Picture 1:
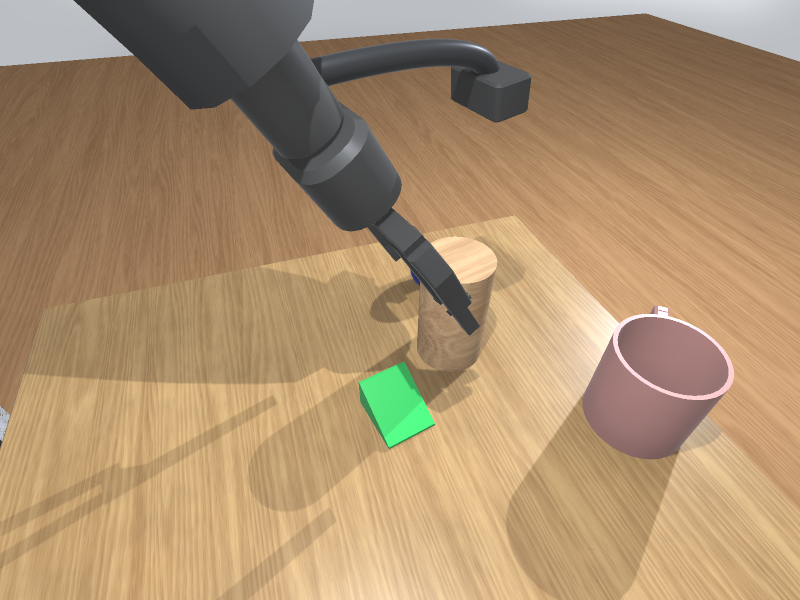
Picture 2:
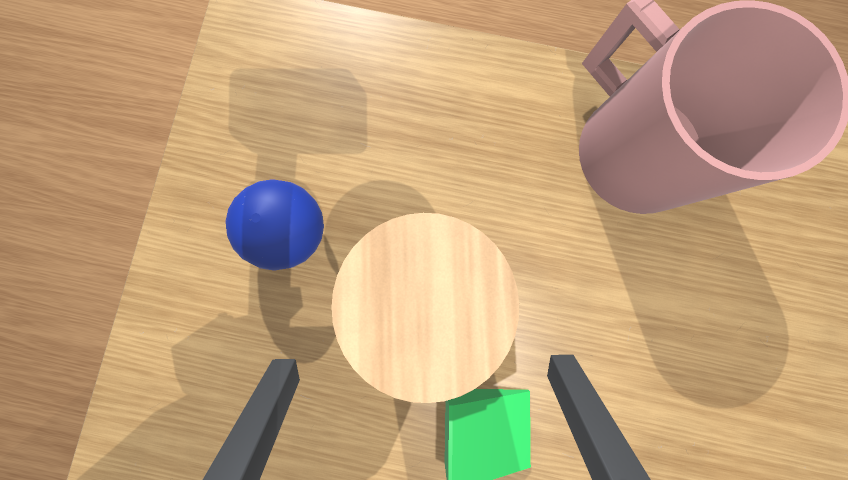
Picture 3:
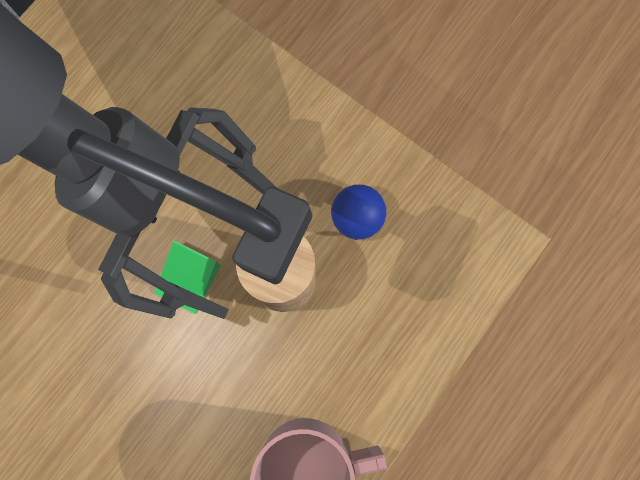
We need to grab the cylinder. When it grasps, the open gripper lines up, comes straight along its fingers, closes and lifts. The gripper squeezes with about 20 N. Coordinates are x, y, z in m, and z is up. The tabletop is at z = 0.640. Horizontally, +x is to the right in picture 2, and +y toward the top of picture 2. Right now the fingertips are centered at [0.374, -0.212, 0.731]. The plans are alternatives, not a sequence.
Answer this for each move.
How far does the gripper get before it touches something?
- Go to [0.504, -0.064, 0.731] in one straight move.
About 0.028 m
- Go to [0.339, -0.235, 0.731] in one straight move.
All the way
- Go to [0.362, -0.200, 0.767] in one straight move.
All the way
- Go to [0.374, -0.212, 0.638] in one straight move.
About 0.088 m
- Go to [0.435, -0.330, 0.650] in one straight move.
All the way
